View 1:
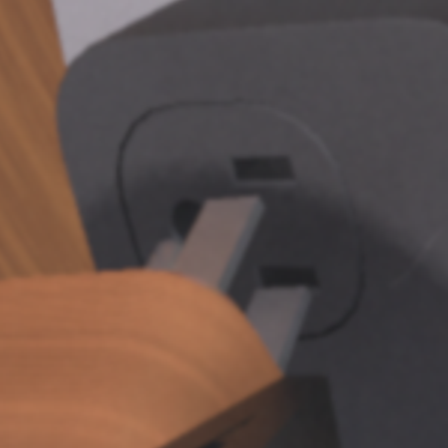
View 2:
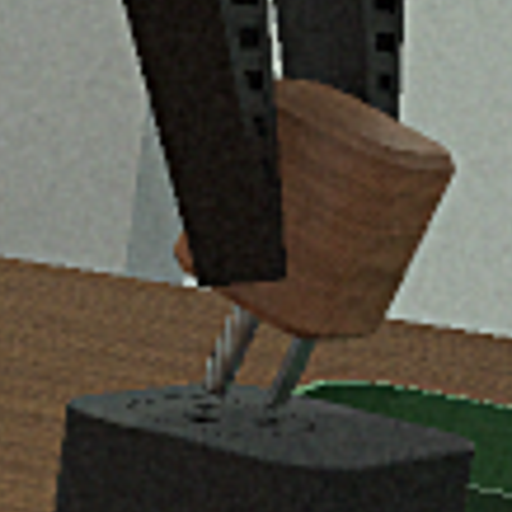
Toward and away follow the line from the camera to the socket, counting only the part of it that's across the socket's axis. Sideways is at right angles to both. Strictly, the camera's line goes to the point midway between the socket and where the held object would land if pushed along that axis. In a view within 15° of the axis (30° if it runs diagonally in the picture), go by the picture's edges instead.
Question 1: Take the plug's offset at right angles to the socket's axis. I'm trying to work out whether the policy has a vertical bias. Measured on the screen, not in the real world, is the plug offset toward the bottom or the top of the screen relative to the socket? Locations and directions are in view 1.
Bottom

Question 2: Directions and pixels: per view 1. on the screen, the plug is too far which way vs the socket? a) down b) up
a

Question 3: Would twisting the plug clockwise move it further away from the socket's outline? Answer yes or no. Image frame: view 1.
No

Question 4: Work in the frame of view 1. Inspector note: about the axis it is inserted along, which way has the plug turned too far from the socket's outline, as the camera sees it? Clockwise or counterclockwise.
counterclockwise

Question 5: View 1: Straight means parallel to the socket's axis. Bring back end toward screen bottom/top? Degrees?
Toward screen top, 16°

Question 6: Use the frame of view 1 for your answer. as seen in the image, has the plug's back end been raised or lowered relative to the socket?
it's been lowered.
